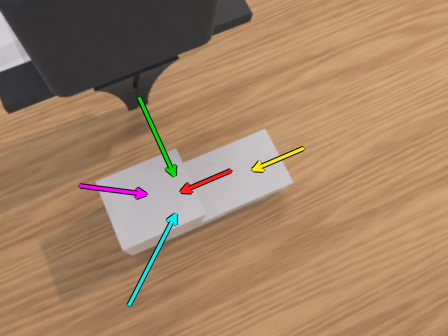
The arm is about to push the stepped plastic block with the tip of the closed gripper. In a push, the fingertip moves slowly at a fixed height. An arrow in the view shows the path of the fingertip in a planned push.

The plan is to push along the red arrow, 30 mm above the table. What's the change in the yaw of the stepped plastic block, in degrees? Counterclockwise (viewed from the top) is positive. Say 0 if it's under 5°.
0
